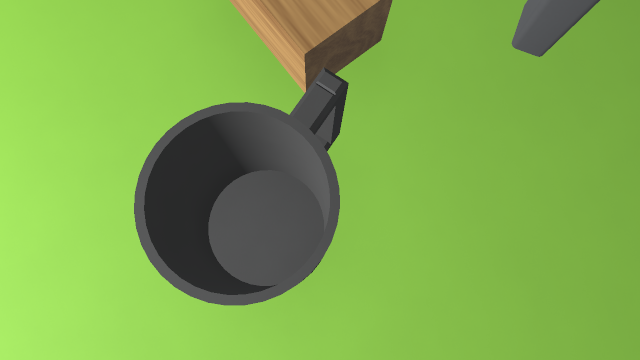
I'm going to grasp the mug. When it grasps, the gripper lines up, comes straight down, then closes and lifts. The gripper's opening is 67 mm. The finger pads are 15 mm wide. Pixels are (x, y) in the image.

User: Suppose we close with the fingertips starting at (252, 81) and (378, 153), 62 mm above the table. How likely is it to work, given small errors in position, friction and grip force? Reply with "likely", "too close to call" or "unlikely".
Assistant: likely
